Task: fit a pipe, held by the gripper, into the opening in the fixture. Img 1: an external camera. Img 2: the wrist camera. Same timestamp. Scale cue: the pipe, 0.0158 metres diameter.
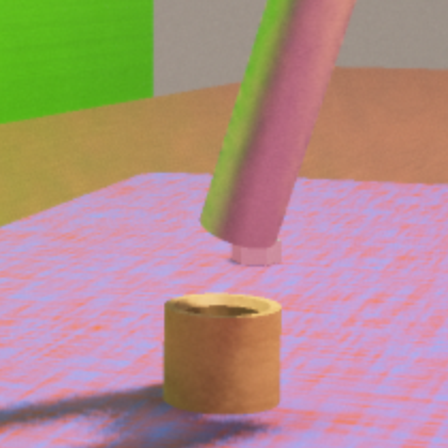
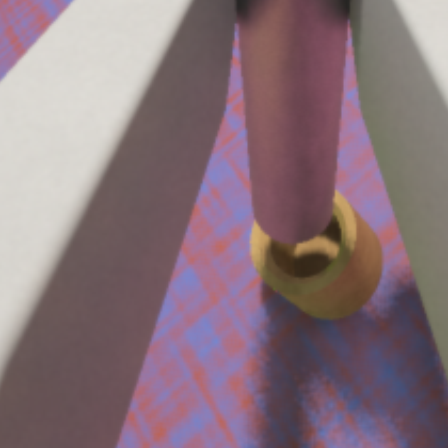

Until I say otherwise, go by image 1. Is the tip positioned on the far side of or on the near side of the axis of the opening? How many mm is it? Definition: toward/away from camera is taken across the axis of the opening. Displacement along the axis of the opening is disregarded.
2.8 mm to the near side

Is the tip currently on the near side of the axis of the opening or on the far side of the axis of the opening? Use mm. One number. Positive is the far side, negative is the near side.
-2.8

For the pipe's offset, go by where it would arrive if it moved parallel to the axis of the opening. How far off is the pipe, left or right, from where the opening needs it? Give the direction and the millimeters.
3.0 mm right

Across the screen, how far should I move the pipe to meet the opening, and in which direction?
3.0 mm to the left

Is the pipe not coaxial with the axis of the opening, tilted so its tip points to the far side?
Yes

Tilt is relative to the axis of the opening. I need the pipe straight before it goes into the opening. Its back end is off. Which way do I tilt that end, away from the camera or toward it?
Away from the camera.

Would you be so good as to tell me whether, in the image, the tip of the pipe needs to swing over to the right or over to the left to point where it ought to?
It needs to swing 15.6° over to the right.
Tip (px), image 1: [237, 229]
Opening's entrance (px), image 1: [222, 305]
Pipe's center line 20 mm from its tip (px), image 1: [266, 140]
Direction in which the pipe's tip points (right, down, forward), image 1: [-0.21, 0.89, 0.40]
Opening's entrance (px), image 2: [302, 236]
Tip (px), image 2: [292, 204]
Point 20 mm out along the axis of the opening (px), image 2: [266, 203]
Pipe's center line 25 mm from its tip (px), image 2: [292, 142]
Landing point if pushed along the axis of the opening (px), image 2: [320, 231]
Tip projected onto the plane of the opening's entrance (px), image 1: [237, 308]
